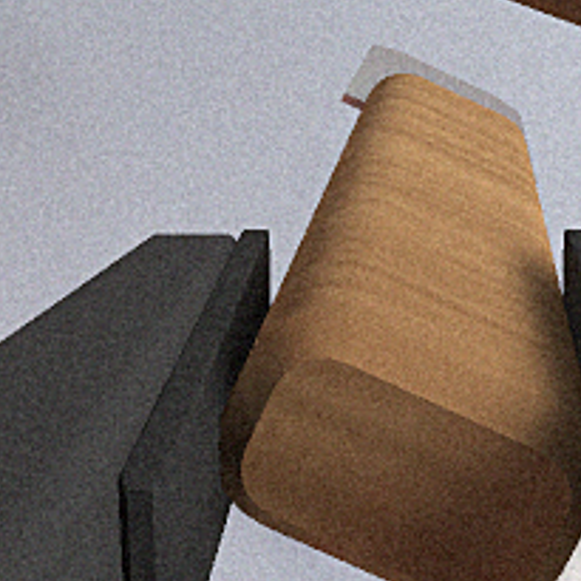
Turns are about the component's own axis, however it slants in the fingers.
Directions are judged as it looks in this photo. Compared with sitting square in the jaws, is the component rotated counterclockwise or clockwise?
clockwise
